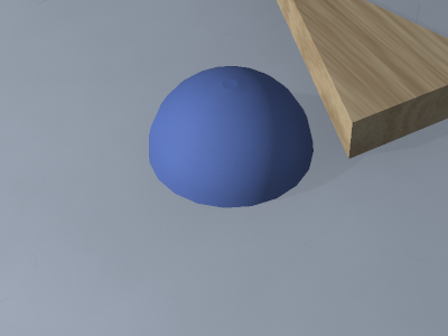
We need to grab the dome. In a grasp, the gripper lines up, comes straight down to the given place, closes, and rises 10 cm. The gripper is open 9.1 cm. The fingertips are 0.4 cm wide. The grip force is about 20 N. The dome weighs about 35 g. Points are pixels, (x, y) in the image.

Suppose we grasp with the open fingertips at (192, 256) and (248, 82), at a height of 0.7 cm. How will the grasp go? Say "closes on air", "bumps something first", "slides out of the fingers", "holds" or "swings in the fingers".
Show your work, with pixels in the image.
Way in: clear.
The fingers overlap it by 2.3 cm from their tips.
Width at the pads: 5.8 cm
Once gripped, the pads press on it about 15° from head-on.
Weight: about 35 g
Center of mass: (230, 124), 0.1 cm horizontally from the middle of where it's gripped
The pads can hold that.
Answer: holds
